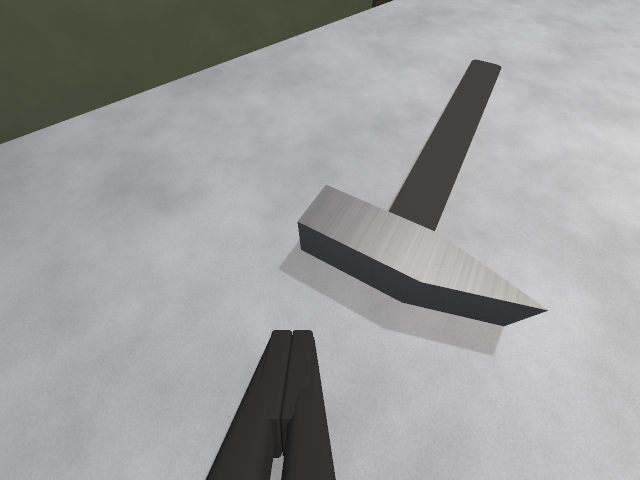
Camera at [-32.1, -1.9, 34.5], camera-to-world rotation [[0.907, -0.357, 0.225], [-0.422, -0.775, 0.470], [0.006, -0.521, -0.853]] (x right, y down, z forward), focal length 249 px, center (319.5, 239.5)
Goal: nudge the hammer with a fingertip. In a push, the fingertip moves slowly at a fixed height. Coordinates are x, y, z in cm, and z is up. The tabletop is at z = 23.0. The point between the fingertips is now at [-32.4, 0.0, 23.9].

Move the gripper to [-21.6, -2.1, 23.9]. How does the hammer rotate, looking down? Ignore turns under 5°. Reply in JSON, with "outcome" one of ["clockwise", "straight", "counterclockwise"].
{"outcome": "counterclockwise"}

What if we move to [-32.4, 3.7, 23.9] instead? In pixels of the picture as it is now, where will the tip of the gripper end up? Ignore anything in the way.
[263, 267]
